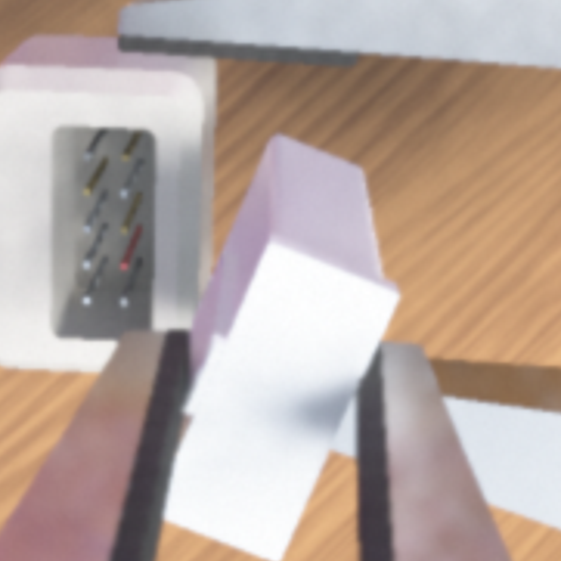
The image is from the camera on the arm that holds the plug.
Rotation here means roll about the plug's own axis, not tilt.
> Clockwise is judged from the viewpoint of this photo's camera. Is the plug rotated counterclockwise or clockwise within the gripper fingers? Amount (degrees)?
21.1° clockwise
